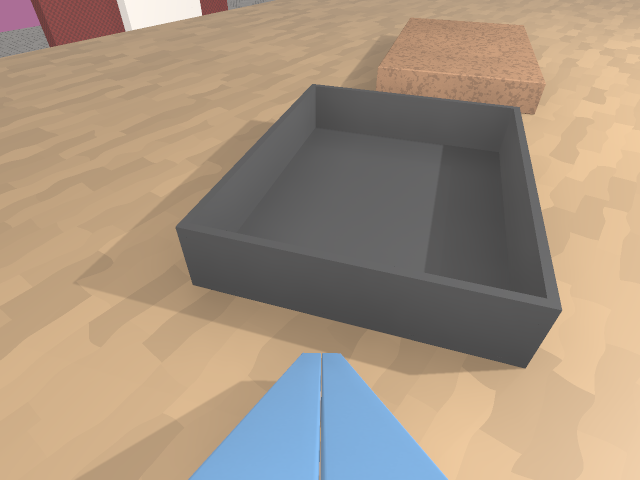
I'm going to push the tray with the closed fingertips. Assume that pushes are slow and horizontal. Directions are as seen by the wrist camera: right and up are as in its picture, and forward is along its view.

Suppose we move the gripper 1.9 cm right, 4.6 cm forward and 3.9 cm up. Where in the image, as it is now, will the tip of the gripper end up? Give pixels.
[362, 258]

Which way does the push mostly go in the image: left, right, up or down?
up

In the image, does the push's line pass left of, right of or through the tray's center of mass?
Through it

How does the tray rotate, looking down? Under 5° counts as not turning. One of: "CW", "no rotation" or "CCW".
no rotation
